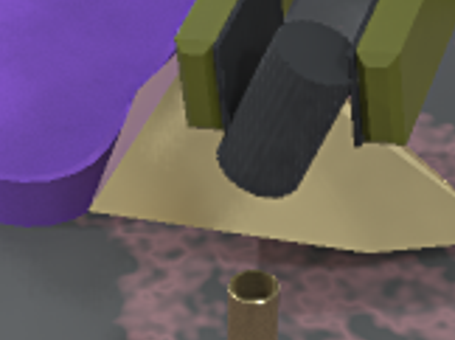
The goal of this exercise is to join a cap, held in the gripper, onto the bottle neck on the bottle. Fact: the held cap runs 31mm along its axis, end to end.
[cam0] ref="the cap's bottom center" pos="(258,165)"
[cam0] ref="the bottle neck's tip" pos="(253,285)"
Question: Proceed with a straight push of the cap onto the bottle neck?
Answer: No. Swing the cap's back end 19.8 deg left and 4.2 deg to the far side, pivoting on its bottom. Then guide it straight on.

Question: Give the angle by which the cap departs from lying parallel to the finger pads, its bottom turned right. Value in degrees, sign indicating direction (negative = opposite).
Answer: -27.4

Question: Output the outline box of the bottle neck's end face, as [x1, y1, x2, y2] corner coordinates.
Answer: [228, 269, 279, 302]

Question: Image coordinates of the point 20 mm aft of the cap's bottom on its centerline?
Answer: (297,93)

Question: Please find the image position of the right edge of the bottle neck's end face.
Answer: (279,286)

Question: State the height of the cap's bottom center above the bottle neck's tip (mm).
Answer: 31.5

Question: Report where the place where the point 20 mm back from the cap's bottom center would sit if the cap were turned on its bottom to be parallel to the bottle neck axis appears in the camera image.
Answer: (261,82)

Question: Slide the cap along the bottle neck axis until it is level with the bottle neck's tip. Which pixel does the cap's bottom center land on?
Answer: (255,286)

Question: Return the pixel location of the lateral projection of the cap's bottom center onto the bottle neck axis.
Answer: (257,165)
